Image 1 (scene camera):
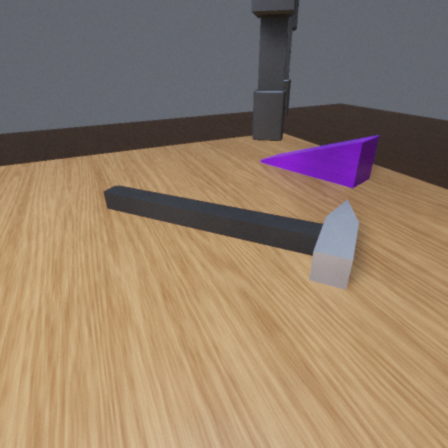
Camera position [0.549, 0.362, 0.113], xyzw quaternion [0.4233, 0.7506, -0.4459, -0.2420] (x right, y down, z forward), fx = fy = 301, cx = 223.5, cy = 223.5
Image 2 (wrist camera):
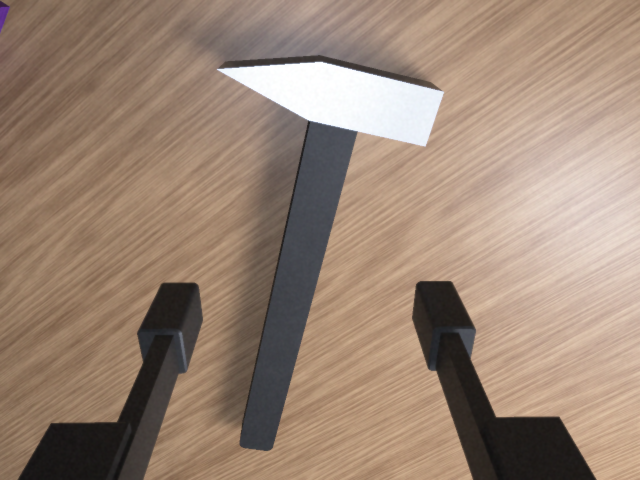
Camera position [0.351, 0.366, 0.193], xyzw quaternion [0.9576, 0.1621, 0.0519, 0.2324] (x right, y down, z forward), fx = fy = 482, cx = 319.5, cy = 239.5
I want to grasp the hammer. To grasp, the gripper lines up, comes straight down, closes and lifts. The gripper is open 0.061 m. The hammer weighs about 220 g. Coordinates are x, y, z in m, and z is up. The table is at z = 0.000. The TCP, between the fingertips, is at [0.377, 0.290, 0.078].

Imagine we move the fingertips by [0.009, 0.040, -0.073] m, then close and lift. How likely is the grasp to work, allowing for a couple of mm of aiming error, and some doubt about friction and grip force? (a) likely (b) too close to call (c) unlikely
a

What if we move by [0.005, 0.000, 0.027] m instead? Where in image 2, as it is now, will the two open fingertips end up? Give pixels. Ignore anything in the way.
[199, 372] and [453, 369]
